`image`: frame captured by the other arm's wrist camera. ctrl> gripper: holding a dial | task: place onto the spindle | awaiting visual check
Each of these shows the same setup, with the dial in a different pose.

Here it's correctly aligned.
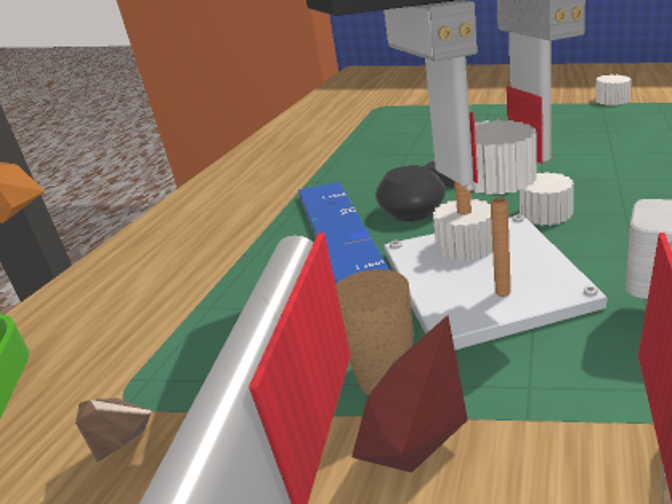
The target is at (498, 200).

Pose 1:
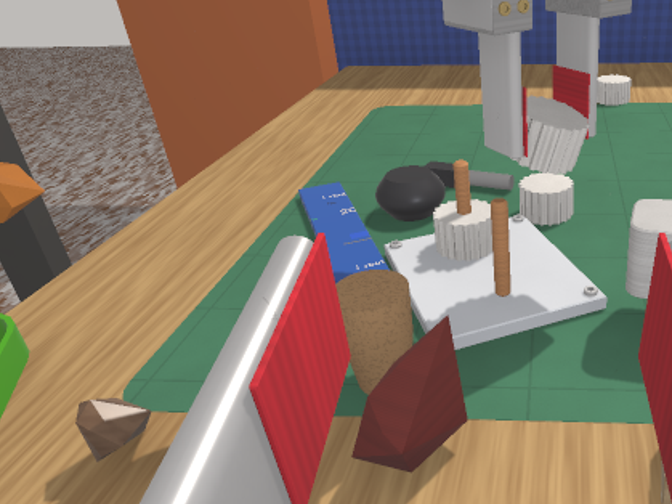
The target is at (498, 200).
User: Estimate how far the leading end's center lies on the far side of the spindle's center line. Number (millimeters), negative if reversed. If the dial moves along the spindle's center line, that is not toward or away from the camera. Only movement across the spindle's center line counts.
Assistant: 14

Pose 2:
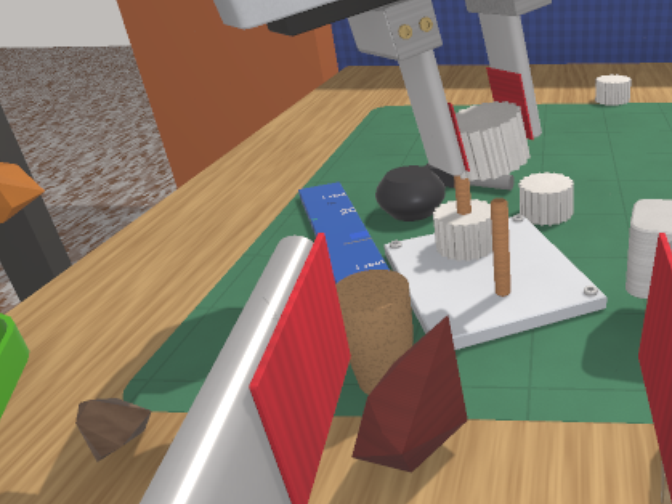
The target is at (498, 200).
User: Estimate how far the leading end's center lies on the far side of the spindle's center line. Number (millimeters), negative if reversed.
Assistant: 3

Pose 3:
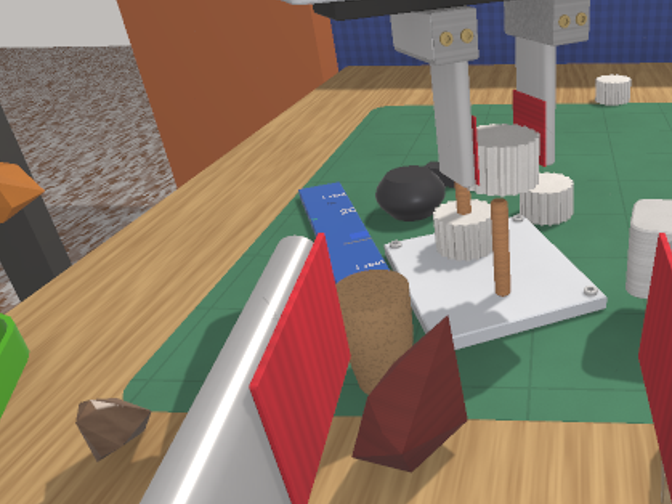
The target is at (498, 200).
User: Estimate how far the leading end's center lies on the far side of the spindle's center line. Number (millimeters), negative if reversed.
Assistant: 2
